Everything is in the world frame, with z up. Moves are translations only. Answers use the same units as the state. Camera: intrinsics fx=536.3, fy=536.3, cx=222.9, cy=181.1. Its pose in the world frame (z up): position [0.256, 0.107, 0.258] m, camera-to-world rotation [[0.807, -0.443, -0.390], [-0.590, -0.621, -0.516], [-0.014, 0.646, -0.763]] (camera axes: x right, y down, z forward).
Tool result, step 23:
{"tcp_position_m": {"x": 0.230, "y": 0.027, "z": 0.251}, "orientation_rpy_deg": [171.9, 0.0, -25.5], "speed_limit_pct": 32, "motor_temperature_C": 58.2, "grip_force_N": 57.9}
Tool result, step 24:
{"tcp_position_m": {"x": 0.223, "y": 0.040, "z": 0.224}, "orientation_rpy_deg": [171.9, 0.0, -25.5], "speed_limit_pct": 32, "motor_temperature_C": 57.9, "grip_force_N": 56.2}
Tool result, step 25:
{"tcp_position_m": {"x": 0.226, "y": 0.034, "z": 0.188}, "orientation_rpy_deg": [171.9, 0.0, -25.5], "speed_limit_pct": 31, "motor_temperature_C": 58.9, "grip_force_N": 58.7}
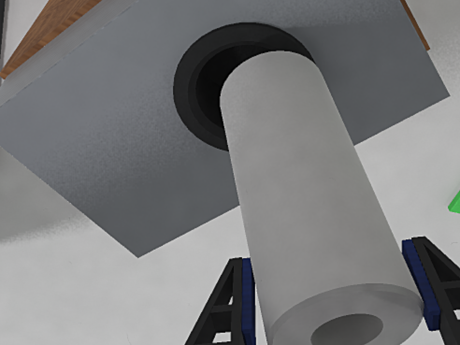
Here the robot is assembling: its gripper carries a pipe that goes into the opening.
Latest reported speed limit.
31%
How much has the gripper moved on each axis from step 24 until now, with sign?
{"x": 0.003, "y": -0.006, "z": -0.036}
